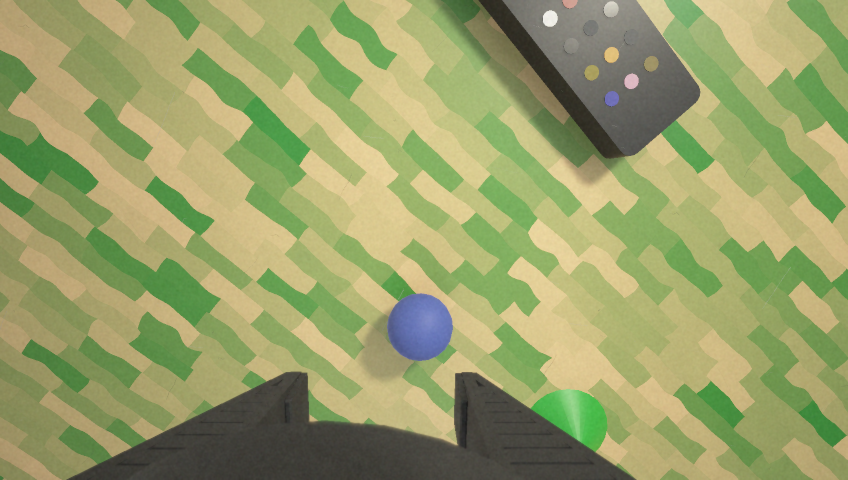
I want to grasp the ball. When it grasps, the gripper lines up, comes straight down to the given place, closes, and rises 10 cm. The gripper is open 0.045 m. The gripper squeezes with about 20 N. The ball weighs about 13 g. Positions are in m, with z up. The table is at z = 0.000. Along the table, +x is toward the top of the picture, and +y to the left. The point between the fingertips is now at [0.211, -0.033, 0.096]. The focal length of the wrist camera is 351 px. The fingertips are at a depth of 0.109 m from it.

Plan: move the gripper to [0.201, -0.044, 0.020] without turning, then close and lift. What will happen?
It's held firmly, and lifts cleanly.

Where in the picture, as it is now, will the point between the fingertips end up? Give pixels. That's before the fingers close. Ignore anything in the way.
[418, 329]

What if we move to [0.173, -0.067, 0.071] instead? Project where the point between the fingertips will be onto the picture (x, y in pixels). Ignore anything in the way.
[476, 447]

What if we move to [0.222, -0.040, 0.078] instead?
[407, 338]

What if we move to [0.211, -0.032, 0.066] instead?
[386, 352]

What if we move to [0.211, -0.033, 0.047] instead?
[392, 331]
